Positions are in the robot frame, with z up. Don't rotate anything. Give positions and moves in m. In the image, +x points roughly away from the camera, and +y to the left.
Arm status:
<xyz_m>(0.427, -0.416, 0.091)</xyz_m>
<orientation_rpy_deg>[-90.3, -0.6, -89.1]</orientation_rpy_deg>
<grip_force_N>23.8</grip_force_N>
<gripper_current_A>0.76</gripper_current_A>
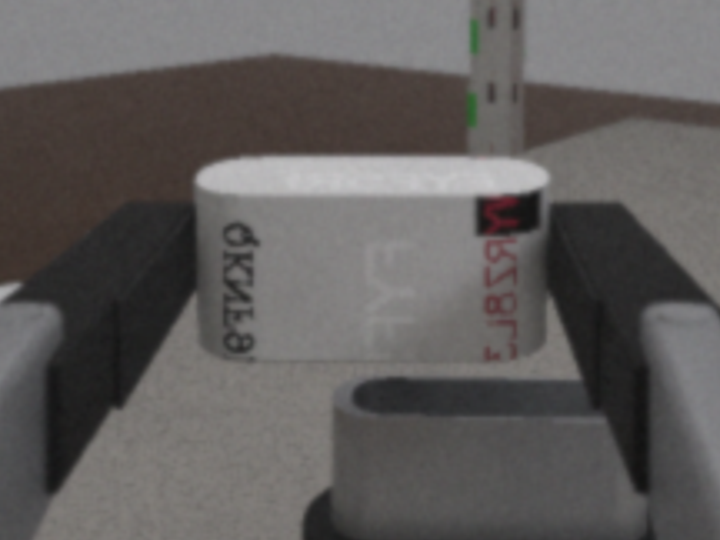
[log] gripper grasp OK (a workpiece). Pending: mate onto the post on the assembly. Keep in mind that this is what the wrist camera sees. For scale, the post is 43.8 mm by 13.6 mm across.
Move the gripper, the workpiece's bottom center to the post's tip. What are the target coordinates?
(0.432, -0.432, 0.081)
